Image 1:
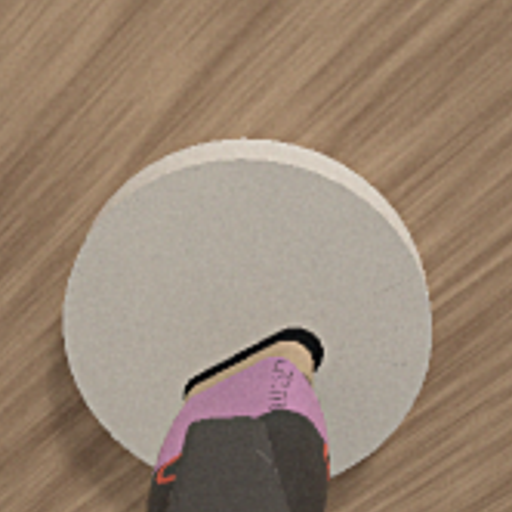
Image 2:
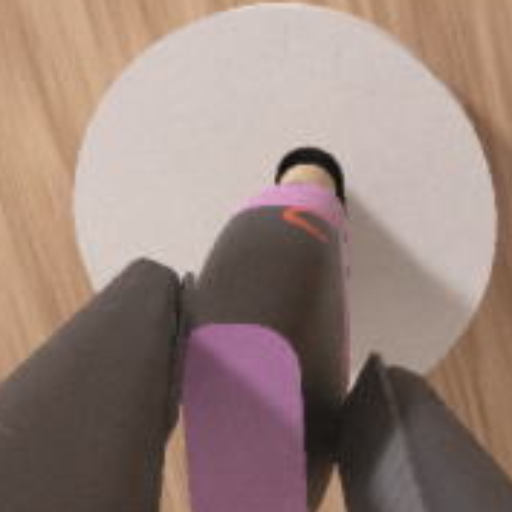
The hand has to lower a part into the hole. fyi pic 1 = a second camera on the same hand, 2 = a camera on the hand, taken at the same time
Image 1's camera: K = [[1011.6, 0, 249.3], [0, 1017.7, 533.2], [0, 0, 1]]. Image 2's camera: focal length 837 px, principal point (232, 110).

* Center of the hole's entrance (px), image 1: (252, 375)
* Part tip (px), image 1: (247, 380)
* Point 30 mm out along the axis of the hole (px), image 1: (243, 475)
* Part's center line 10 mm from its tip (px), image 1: (244, 411)
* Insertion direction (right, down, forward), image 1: [0.05, -0.63, 0.77]
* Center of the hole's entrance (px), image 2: (312, 236)
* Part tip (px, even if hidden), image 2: (311, 244)
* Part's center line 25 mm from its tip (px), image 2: (286, 316)
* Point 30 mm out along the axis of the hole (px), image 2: (280, 323)
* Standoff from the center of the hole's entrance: 1.0 mm
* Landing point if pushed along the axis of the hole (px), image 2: (312, 242)
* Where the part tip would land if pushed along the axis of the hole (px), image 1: (247, 377)
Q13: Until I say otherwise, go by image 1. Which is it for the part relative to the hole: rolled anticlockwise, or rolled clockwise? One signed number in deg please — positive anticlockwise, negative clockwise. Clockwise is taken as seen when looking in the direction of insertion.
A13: 0
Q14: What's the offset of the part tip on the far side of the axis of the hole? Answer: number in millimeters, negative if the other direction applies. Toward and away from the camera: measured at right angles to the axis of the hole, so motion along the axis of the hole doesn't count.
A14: +0.6
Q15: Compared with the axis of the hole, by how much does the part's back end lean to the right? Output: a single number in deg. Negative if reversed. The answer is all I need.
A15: 0
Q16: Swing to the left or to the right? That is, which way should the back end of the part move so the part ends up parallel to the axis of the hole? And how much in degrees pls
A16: 0 degrees
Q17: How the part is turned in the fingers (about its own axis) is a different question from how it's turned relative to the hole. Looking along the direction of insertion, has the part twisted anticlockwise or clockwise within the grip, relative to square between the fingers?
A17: anticlockwise
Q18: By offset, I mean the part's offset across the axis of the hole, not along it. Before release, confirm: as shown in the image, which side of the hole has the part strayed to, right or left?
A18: Left
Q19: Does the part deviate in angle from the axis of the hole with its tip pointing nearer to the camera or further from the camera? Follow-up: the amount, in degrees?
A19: 0 degrees
